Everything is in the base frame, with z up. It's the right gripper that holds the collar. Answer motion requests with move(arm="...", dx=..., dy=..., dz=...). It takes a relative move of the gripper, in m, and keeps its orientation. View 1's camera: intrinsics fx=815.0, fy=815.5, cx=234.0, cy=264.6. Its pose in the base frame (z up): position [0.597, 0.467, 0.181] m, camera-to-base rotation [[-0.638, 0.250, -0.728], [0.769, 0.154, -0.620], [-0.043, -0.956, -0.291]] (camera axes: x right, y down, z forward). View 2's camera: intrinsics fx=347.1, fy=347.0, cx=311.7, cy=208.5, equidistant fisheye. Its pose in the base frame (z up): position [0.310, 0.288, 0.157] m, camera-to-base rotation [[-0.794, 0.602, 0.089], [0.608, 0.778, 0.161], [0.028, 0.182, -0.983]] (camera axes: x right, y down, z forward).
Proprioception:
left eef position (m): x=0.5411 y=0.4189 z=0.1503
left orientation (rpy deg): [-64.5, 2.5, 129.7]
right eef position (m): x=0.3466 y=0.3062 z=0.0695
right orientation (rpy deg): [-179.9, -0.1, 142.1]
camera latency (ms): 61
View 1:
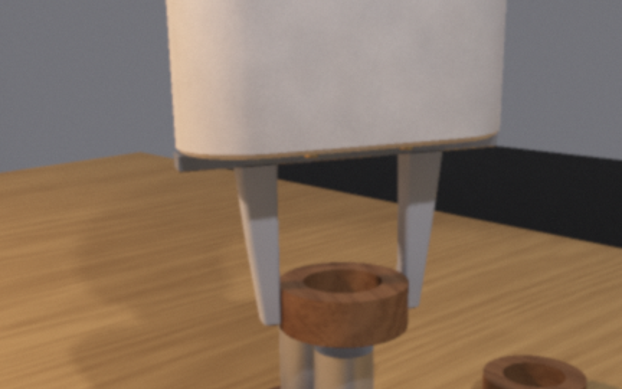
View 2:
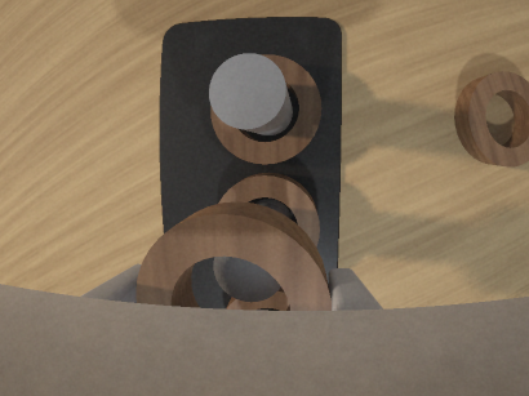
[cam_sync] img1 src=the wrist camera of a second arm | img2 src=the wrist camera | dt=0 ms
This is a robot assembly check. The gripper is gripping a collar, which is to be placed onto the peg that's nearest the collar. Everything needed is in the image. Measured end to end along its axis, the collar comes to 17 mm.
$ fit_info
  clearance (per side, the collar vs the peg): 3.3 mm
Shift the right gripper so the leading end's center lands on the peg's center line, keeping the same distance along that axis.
move(arm="right", dx=-0.0017, dy=-0.0007, dz=0.0000)
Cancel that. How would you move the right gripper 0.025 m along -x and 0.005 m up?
move(arm="right", dx=-0.0250, dy=0.0000, dz=0.0050)
